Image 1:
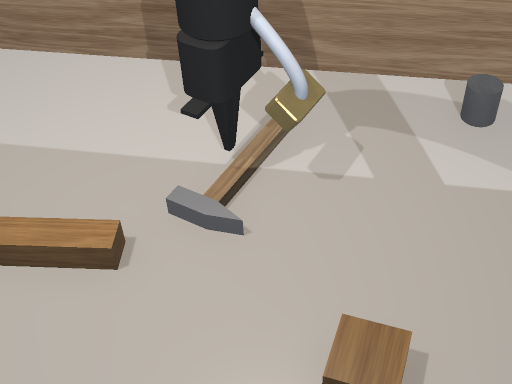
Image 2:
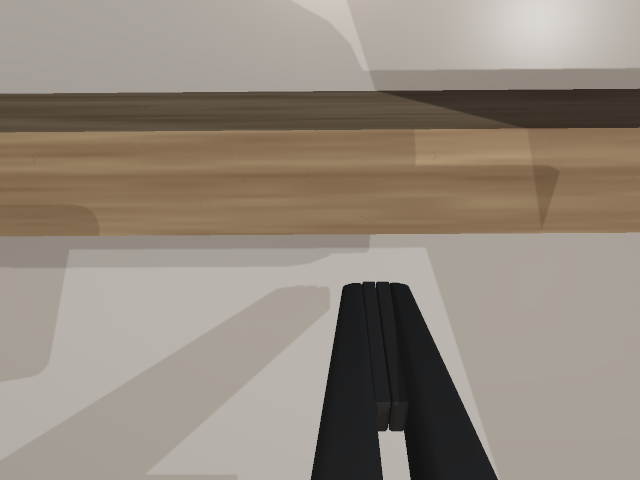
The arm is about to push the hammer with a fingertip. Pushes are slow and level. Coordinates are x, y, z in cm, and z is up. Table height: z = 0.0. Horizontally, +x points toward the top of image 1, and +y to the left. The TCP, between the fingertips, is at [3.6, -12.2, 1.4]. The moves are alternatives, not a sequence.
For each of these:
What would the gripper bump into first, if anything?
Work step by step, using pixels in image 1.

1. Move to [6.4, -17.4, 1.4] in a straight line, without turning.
Path of the gripper's tip: [230, 148] to [277, 130]
Height above the table: 1.4 cm to 1.4 cm
After 2.5 cm, a finger hits the hammer at [253, 139].
Answer: The hammer

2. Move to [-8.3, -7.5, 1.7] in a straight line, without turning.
Path of the gripper's tip: [230, 148] to [177, 226]
Height above the table: 1.4 cm to 1.7 cm
After 7.6 cm, a finger hits the hammer at [198, 193].
Answer: The hammer

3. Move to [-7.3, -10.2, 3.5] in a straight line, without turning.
Path of the gripper's tip: [230, 148] to [204, 205]
Height above the table: 1.4 cm to 3.5 cm
Nothing is in the way.
Answer: Nothing

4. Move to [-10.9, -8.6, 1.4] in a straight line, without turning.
Path of the gripper's tip: [230, 148] to [187, 249]
Height above the table: 1.4 cm to 1.4 cm
After 4.3 cm, a finger hits the hammer at [222, 173].
Answer: The hammer
